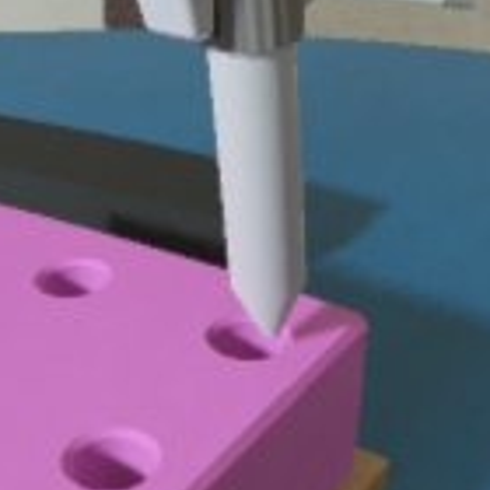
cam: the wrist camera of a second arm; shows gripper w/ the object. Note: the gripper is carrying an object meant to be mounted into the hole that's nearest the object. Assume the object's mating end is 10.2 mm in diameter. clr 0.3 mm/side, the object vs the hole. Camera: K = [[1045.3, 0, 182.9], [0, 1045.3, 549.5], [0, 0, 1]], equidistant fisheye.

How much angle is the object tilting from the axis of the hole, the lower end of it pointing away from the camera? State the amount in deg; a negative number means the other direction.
5
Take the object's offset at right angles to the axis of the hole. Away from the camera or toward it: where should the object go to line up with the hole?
Away from it
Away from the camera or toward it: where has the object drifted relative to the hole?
Toward it
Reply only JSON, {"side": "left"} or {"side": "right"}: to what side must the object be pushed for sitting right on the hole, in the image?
{"side": "left"}
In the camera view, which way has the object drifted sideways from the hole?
To the right
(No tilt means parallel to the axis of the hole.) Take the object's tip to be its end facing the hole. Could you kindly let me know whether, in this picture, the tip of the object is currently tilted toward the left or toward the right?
The tip is tilted toward the right.
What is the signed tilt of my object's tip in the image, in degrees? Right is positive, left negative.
4°
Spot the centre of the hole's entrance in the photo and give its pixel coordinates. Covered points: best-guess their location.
[248, 335]
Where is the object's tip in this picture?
[271, 332]
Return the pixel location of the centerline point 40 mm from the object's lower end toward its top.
[253, 71]
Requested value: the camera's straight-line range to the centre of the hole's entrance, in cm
15.2 cm
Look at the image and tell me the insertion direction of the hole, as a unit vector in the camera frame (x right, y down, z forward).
[0.03, 0.71, 0.71]
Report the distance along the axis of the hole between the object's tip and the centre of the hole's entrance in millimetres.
3 mm
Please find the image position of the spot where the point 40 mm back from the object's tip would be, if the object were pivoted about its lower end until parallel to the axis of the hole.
[277, 60]
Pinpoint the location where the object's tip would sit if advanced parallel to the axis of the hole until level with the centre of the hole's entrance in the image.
[271, 347]
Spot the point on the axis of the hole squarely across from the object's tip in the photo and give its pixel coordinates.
[248, 320]
